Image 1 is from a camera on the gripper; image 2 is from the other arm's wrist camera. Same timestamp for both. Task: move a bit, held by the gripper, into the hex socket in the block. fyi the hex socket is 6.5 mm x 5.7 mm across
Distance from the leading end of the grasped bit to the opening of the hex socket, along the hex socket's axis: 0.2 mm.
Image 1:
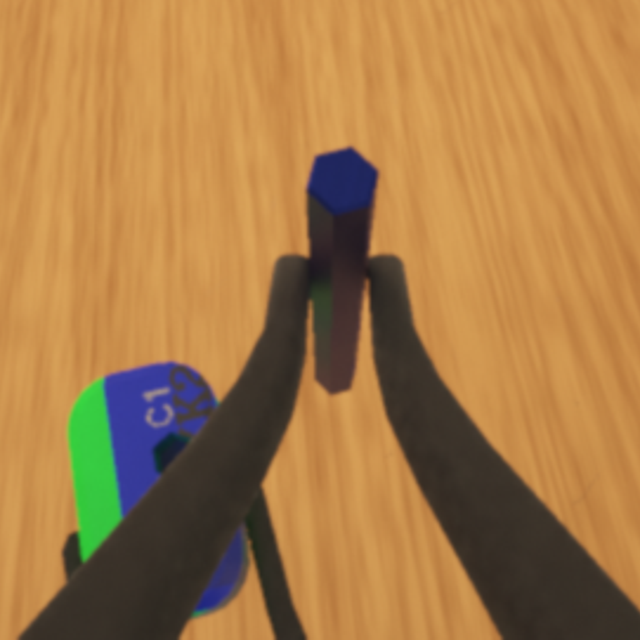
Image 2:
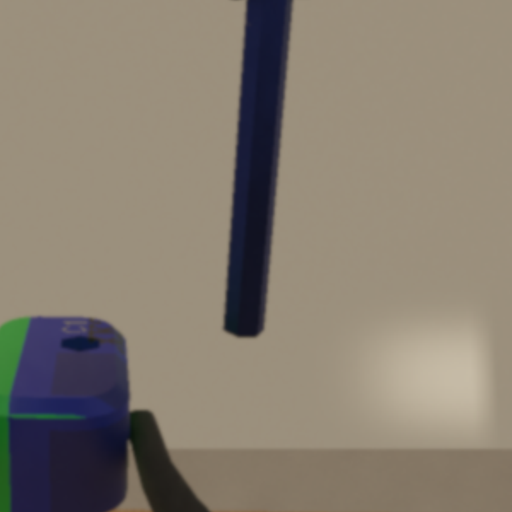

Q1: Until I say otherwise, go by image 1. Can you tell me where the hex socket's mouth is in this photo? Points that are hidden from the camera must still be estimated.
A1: [174, 455]
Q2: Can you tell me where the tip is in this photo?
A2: [335, 375]
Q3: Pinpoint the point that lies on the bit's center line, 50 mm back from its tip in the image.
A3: [339, 274]
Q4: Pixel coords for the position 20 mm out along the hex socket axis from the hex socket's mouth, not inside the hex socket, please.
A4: [152, 432]
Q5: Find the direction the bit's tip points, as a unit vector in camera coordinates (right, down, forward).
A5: [-0.01, 0.46, 0.89]
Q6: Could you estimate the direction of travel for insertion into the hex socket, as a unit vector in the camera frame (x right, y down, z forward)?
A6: [0.00, 0.45, 0.89]
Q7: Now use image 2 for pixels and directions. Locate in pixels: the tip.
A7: [243, 332]
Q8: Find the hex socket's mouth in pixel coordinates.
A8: [80, 343]
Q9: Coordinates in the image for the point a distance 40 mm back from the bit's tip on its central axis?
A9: [265, 53]
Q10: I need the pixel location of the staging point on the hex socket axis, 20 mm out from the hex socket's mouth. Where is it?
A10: [80, 208]
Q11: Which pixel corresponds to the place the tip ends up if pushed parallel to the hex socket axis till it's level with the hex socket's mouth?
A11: [243, 333]
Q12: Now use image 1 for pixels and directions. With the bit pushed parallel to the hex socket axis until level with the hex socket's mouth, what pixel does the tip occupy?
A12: [335, 375]
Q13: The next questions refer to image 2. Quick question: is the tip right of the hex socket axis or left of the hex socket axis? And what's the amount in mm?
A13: right, 23.7 mm
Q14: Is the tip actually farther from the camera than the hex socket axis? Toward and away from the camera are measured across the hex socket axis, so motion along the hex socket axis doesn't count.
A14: yes
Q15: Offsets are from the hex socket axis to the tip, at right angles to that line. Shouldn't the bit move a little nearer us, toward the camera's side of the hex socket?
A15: Yes
